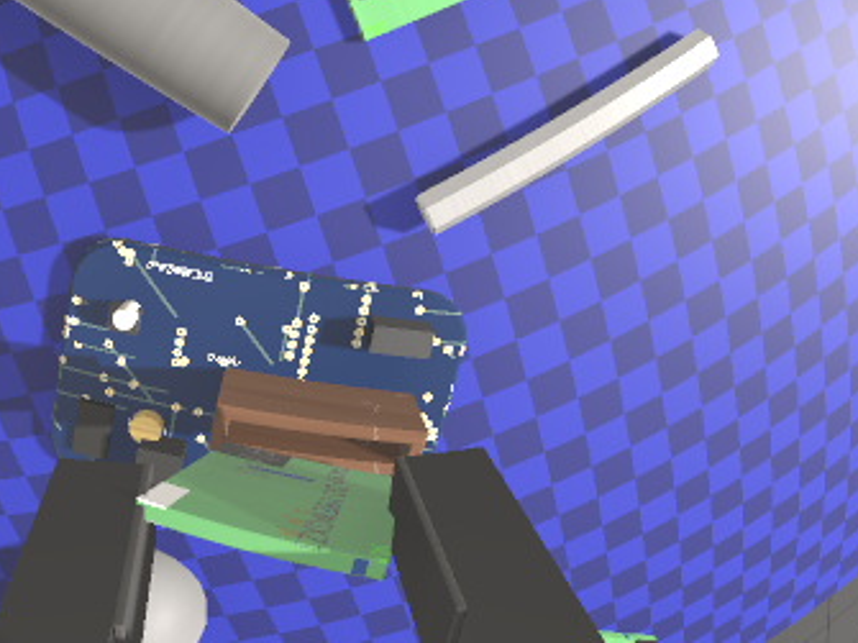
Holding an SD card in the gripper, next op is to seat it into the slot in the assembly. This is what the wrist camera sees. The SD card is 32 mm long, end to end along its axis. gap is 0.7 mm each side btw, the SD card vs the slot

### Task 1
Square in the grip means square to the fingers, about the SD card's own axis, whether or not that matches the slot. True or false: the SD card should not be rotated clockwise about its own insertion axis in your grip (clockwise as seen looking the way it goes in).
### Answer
True

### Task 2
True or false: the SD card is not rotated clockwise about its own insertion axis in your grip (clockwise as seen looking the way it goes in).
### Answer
False

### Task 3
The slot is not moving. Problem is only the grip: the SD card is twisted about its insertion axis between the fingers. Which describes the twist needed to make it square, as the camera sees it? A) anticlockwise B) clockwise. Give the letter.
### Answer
A

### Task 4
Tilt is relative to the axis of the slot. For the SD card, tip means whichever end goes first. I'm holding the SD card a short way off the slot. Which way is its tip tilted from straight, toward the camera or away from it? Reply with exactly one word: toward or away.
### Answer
away

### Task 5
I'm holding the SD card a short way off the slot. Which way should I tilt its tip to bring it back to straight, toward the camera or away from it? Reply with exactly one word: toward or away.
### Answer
toward

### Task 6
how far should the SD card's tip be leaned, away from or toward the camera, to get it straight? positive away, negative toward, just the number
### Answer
-18.5°

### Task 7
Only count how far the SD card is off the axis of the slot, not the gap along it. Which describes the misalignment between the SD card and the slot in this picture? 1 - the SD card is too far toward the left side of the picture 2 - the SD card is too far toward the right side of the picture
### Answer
1

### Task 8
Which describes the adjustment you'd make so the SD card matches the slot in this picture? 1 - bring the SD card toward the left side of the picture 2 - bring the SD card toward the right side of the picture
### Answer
2

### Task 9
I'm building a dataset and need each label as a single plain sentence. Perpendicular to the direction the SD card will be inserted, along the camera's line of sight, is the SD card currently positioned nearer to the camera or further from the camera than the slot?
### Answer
It is positioned further from the camera.

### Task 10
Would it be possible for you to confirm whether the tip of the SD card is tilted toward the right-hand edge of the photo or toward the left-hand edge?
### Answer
It is tilted toward the right-hand edge.

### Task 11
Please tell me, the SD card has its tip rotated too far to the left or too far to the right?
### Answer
Too far to the right.
